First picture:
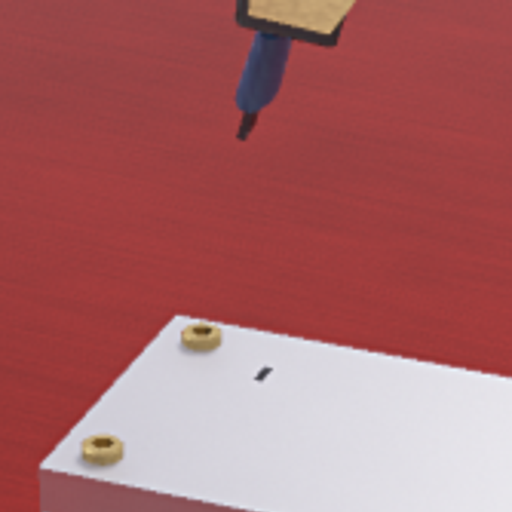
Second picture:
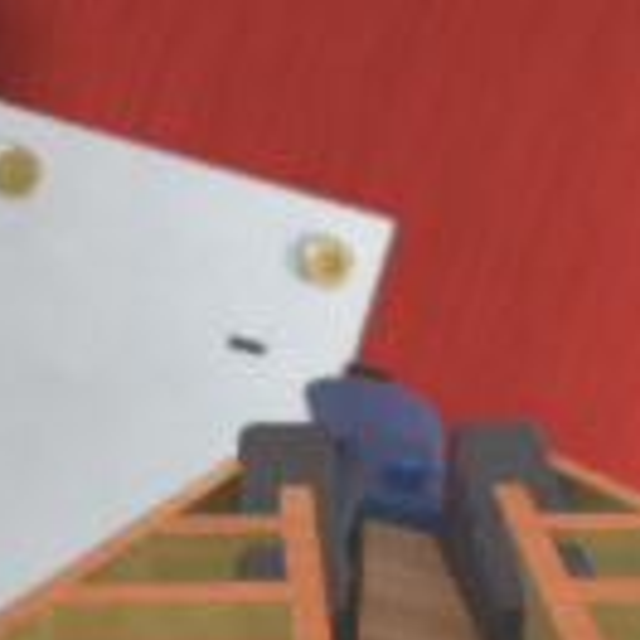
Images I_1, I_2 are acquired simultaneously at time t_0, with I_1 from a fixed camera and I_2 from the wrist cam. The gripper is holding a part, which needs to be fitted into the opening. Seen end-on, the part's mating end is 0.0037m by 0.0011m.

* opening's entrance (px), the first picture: (263, 374)
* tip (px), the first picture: (245, 132)
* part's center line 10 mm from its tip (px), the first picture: (266, 63)
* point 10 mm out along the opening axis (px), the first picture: (265, 297)
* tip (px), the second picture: (364, 371)
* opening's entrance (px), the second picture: (247, 346)
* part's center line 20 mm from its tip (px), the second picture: (385, 491)
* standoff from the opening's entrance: 29.8 mm
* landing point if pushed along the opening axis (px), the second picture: (271, 315)
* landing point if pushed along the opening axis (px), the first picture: (240, 364)
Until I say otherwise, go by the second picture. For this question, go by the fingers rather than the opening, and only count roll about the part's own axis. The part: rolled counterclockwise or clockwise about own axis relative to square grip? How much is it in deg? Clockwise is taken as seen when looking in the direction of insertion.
Hard to tell from this view: probably between 42° clockwise and 12° clockwise. I'd look again from closer, or from another side.
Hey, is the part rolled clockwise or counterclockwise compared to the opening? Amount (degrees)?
Unclear from this view: probably between 14° clockwise and 17° counterclockwise. I'd look again from closer, or from another side.
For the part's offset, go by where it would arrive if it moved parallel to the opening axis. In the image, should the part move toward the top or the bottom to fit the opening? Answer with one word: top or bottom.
bottom
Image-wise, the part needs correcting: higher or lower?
Lower
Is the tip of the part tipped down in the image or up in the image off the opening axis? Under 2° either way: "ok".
up
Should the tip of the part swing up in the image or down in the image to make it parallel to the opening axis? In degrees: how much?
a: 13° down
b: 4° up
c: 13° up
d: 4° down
a
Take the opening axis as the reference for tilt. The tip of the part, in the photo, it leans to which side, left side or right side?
right
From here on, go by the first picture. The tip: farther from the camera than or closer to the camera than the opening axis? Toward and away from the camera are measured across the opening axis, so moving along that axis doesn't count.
farther
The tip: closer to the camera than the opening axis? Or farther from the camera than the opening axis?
farther
